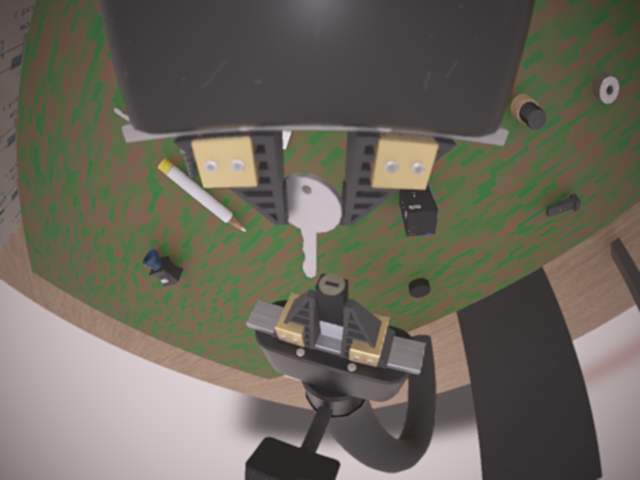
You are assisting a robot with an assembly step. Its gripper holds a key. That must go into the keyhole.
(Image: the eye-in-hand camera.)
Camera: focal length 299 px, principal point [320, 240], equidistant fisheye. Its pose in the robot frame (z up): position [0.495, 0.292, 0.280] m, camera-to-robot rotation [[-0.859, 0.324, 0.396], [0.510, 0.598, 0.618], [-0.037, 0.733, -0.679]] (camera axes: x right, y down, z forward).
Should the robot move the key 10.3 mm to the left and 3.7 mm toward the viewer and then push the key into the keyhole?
Not yet. That move goes the wrong way. Swing the key's back end 4° to the left, pivoting on its tip. Shift the key 10.3 mm to the right and 3.7 mm toward the viewer. Then slide it straight in.
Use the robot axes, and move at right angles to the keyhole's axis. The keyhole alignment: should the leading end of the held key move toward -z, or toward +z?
+z
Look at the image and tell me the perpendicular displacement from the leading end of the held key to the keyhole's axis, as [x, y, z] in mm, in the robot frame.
[-9.5, 4.8, 2.5]
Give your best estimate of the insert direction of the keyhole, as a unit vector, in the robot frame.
[0.45, 0.89, 0.01]
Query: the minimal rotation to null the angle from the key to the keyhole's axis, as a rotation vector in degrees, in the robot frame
[1, -1, 5]
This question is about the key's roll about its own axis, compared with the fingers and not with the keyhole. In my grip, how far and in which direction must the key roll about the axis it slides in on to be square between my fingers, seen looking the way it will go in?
20° counterclockwise
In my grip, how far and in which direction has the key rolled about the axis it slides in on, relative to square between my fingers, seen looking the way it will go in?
20° clockwise
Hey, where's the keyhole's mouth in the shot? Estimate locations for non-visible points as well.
[331, 284]
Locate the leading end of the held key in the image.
[309, 275]
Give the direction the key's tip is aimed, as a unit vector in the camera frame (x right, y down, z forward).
[-0.01, 0.67, 0.74]
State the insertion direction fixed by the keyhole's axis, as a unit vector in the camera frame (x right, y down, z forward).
[0.07, 0.69, 0.72]
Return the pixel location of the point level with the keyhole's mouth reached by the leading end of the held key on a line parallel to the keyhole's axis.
[310, 280]
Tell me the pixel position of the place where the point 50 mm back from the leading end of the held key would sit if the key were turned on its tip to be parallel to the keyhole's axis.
[297, 194]
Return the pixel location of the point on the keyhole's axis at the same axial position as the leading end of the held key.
[331, 279]
